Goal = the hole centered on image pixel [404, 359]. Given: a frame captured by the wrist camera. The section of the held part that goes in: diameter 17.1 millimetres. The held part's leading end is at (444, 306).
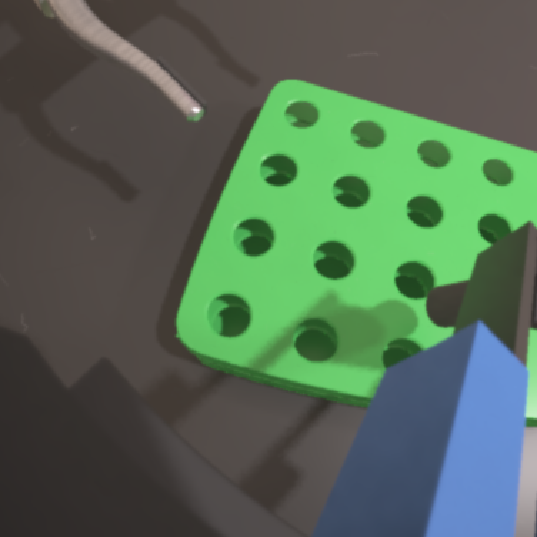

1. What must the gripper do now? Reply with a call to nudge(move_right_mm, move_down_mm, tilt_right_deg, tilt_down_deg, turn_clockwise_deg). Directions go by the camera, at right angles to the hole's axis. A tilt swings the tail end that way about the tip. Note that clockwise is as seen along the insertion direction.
nudge(-8.7, 17.1, -17, -11, 0)
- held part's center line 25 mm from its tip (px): (482, 301)
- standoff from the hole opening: 25.9 mm
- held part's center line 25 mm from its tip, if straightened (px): (464, 283)
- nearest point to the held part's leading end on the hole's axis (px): (419, 344)
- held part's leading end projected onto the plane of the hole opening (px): (427, 325)
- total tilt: 20.2°
